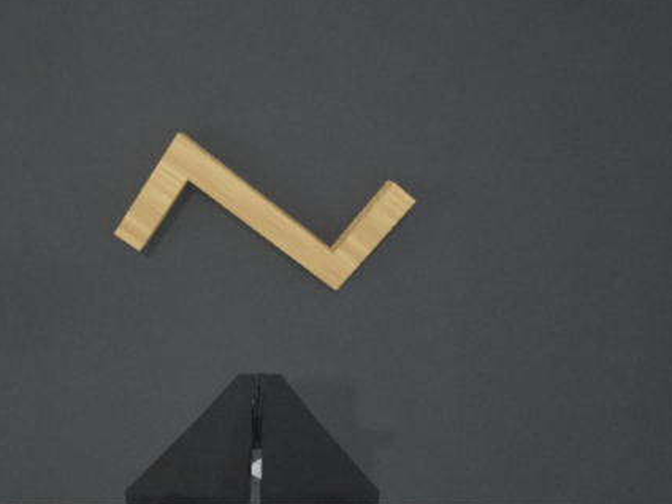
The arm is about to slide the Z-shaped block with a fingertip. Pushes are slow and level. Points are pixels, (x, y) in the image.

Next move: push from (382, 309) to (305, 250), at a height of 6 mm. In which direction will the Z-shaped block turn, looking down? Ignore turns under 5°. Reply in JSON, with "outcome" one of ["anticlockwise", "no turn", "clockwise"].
{"outcome": "no turn"}
